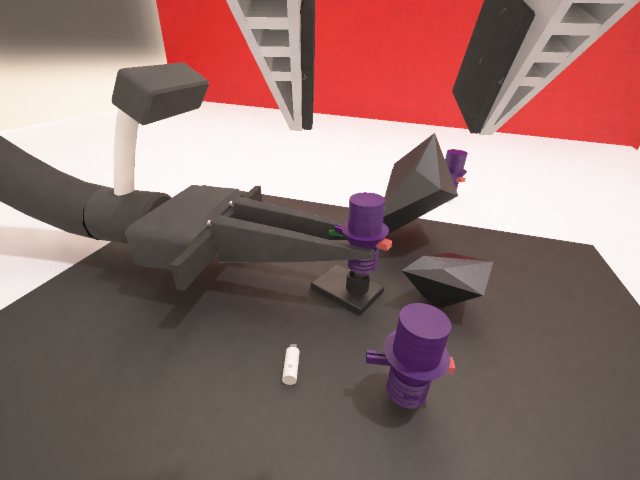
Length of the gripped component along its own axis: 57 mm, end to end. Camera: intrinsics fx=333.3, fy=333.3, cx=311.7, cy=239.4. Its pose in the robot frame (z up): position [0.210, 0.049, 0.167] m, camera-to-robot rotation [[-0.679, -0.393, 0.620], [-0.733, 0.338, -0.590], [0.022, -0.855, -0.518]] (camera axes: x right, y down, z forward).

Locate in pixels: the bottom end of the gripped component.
x=361, y=271
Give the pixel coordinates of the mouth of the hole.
x=358, y=274
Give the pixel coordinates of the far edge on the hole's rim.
x=359, y=268
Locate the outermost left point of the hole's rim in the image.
x=349, y=272
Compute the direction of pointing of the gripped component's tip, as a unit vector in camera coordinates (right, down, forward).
[0.02, 0.86, 0.51]
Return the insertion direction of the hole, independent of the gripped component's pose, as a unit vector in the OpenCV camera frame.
[-0.02, 0.86, 0.52]
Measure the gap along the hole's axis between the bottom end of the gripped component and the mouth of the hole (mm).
2.4
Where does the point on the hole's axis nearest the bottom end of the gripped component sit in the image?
x=359, y=271
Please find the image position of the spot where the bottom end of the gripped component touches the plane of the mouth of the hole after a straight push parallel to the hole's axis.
x=361, y=274
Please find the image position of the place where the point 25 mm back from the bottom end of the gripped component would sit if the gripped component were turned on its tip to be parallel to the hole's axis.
x=365, y=242
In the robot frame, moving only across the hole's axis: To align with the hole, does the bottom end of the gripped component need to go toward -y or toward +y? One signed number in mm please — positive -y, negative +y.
-1.1
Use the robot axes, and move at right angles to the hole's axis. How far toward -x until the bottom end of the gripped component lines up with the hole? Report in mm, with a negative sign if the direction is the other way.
-1.7
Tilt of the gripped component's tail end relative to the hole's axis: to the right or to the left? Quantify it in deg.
2° left
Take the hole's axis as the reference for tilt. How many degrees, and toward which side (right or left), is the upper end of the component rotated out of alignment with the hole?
2° to the left
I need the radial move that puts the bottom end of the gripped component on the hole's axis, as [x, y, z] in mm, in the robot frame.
[1.7, 1.1, 0.0]
